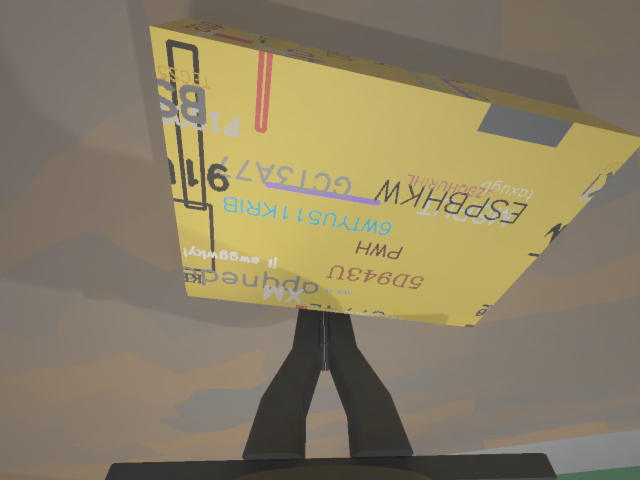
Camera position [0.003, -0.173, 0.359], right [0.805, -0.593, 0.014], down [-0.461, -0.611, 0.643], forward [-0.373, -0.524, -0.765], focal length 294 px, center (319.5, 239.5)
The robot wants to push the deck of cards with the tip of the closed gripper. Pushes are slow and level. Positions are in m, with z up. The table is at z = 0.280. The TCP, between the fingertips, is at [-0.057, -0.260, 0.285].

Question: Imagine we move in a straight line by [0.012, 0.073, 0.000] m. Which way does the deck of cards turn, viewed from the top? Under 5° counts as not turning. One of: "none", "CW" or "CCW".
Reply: CW
